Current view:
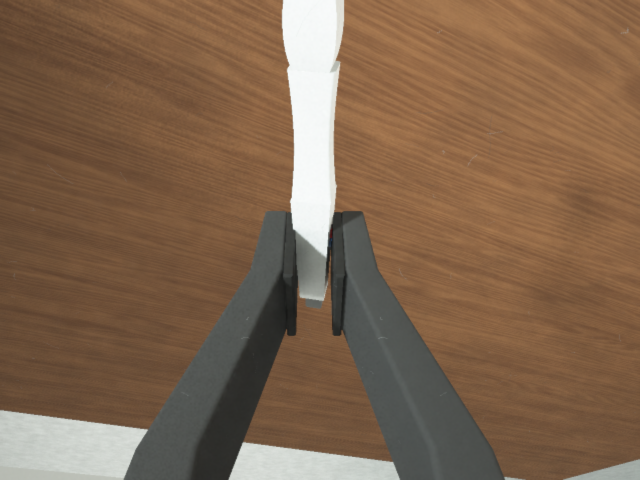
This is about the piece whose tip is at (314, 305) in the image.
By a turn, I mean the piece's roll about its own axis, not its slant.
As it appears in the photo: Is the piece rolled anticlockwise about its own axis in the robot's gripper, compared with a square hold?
no
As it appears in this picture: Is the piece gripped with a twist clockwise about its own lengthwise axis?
yes
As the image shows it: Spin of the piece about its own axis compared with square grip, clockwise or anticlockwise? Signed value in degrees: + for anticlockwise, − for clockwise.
-11.3
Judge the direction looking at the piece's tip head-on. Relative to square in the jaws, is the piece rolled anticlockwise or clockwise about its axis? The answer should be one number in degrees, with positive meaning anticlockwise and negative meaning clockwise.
11.3
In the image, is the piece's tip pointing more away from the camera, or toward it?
away
